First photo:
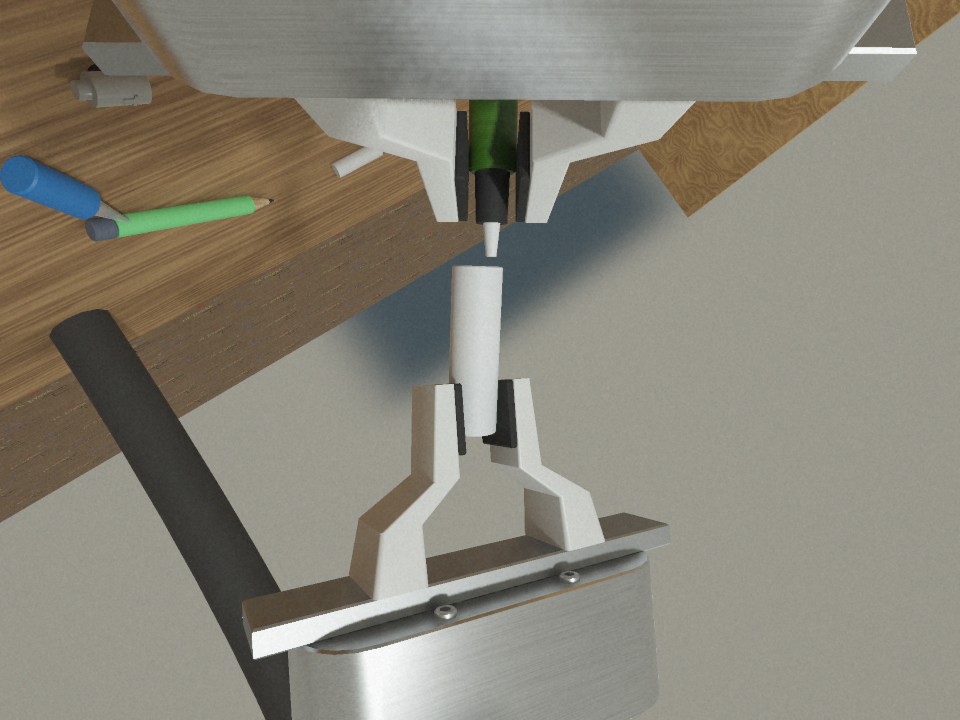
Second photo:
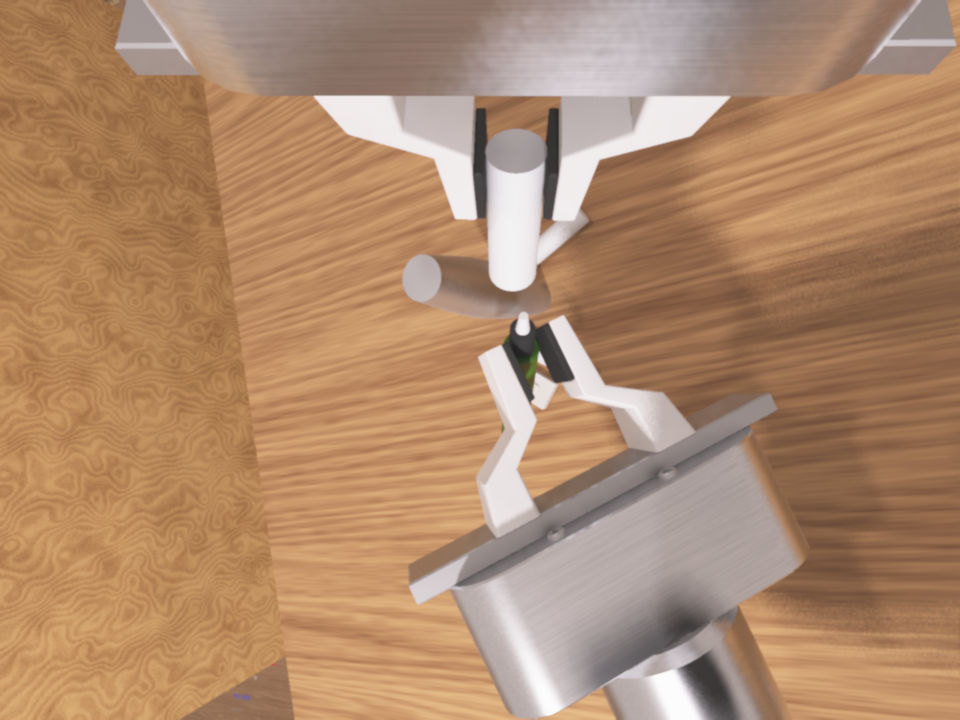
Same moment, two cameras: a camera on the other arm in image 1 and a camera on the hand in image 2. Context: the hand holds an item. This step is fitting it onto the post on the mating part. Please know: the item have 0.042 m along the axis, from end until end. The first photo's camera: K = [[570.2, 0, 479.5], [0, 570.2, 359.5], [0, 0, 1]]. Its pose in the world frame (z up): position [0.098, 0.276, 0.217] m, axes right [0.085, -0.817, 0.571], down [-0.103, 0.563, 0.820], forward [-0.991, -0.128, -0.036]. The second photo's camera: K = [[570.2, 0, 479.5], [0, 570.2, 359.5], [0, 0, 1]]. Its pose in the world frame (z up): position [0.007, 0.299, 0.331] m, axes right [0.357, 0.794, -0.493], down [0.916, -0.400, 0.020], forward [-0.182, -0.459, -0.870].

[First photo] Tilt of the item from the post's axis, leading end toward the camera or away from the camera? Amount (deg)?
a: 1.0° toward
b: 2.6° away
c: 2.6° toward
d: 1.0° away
c
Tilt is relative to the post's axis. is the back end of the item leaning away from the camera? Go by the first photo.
yes
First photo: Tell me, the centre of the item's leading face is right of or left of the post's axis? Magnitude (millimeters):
Left, 3.1 mm
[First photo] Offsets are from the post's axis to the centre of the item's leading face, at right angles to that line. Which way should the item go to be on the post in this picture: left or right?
right
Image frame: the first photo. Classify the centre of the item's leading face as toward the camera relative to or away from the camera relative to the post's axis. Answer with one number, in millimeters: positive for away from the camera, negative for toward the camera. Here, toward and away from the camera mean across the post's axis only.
12.5
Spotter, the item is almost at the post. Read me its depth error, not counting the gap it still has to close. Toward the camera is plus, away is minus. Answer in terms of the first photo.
-12.5 mm
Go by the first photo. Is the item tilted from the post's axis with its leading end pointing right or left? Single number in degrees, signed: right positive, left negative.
1.3
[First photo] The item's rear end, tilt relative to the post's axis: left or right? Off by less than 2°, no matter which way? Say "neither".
neither
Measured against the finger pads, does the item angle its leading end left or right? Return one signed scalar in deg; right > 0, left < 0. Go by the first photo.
0.3
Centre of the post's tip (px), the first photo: [491, 256]
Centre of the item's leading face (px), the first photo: [477, 266]
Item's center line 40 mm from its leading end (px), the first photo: [471, 422]
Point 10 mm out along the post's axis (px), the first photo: [490, 301]
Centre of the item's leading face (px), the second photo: [512, 271]
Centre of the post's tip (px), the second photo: [523, 316]
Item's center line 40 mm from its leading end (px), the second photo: [516, 157]
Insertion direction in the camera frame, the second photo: [0.03, 0.41, 0.91]
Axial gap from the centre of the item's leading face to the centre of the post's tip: 1.5 mm
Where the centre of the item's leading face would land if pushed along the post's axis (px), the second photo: [512, 275]
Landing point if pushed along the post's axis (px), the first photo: [477, 259]
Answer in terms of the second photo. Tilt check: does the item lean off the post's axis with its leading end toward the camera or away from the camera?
Toward
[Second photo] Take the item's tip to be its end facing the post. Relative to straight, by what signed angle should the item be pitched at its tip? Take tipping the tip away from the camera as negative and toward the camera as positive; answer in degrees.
-2.9°
